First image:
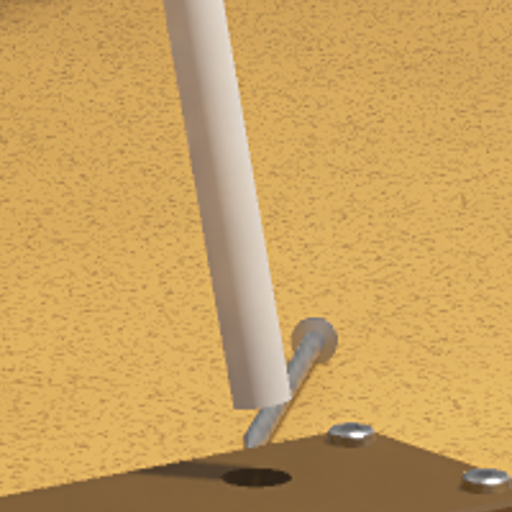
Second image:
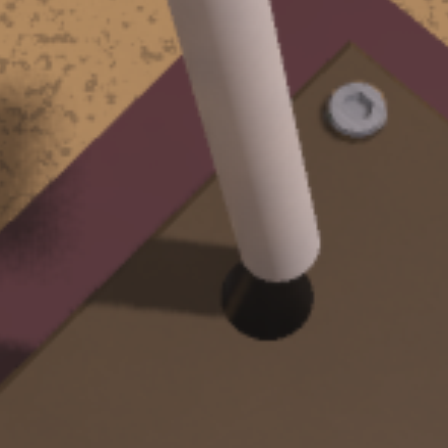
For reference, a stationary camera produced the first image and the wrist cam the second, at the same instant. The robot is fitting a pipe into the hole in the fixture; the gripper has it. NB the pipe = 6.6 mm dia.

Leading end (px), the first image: (262, 403)
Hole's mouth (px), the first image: (256, 477)
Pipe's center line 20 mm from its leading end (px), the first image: (232, 227)
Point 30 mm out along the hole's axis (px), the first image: (256, 214)
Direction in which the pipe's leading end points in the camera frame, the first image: [0.16, 0.98, 0.12]
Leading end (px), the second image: (279, 245)
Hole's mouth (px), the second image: (266, 297)
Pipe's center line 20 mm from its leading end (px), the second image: (249, 125)
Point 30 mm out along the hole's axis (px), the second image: (295, 140)
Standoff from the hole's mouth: 8.3 mm
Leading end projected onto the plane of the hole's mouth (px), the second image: (272, 284)
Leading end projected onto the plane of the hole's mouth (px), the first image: (262, 474)

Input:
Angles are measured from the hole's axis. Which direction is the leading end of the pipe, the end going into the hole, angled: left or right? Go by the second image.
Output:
right

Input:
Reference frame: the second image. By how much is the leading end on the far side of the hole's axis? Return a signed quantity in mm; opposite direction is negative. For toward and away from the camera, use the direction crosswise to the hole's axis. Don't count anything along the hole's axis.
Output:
1.3

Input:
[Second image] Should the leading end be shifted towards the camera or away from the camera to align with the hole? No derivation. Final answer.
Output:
Towards

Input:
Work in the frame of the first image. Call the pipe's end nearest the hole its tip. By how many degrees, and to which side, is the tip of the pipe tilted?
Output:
10° to the right

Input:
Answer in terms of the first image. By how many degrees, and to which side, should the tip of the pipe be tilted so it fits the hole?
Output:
10° to the left
